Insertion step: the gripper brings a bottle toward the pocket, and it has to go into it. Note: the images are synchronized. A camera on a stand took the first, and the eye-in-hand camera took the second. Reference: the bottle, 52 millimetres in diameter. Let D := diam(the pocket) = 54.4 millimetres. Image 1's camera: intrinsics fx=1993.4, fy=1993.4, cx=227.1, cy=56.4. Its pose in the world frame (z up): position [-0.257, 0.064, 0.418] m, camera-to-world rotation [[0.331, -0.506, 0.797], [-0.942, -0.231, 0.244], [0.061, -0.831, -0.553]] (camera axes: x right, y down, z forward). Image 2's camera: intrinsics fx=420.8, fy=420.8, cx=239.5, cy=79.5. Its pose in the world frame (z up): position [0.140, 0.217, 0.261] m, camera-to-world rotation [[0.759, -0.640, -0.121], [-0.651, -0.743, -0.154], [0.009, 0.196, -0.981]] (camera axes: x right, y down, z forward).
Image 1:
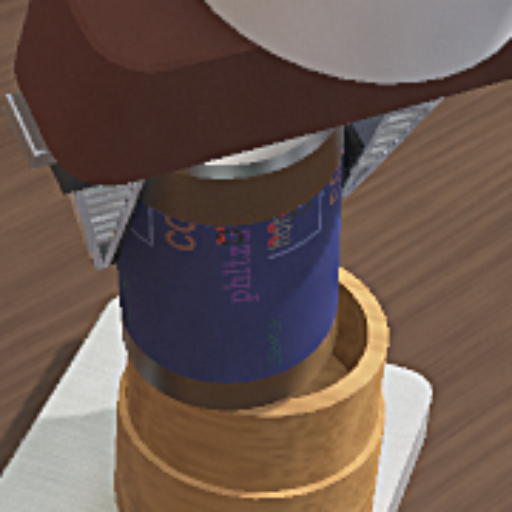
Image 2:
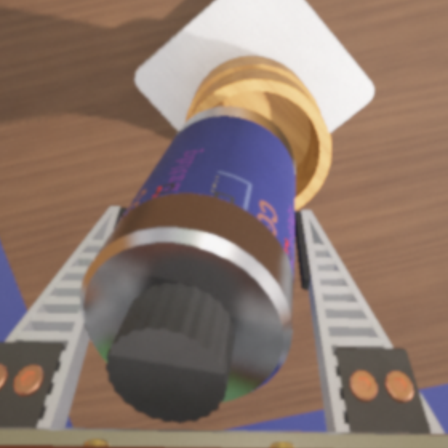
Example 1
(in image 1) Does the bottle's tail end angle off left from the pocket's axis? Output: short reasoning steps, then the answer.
Leading end at x=229, y=329
50 mm back along its center line: x=226, y=186
If it were straight, that would be at x=242, y=163
The difference has a component of 13.9 px left
At about 4.41 px/mm, that's 13.9 / 4.41 = 3.2 mm
Its tail end leans asin(3.2 / 50) = 4° that way, so its leading end points right
Answer: yes
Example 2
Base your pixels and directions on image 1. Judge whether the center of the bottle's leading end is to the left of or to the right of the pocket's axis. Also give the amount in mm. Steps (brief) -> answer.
Leading end at x=229, y=329, pocket at x=258, y=323
Gap along the axis ≈ 4.3 mm
Pushed straight in, it lands at x=228, y=342
Its miss has a component of 28.7 px left
Scale that way ≈ 4.08 px/mm
Offset = 28.7 / 4.08 = 7.0 mm
Answer: left, 7.0 mm
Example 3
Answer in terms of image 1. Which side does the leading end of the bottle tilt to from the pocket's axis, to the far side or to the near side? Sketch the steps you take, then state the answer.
If it were straight, the bottle would be seen about 49° from end-on
It's seen about 40° from end-on
Its tail end leans 49 - 40 = 9° to the near side, so its leading end points to the far side
Answer: far side
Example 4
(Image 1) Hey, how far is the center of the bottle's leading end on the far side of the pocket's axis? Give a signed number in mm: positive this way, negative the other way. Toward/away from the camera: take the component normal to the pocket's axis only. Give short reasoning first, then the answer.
Image 1: leading end at x=229, y=329, pocket at x=258, y=323
Image 2: leading end at x=232, y=162, pocket at x=256, y=152
Let g be the gap along the axis, d the offset away from image 1's camera, and s the offset to the right in image 1
s ≈ -7.0 mm
In image 1 it looks -2.0 mm out along the axis: 0.75 g + 0.66 d + 0.01 s = -2.0
In image 2 it looks 2.8 mm out along the axis: 0.36 g - 0.7 d + 0.61 s = 2.8
Solving: g = 4.3 mm, d = -7.9 mm
Answer: -7.9
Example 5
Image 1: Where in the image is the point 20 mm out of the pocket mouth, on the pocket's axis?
x=264, y=260
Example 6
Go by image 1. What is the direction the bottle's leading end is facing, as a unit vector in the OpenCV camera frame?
[0.01, 0.74, 0.68]
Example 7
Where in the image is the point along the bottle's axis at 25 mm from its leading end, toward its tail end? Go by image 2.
x=222, y=195
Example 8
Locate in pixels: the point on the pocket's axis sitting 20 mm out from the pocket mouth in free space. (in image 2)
x=259, y=172
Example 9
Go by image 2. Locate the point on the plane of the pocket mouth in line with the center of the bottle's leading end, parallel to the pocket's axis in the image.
x=232, y=158
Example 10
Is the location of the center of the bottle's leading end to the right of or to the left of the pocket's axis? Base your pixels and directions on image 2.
left
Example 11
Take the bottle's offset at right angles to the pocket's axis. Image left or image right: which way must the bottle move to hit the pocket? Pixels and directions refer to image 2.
Image right
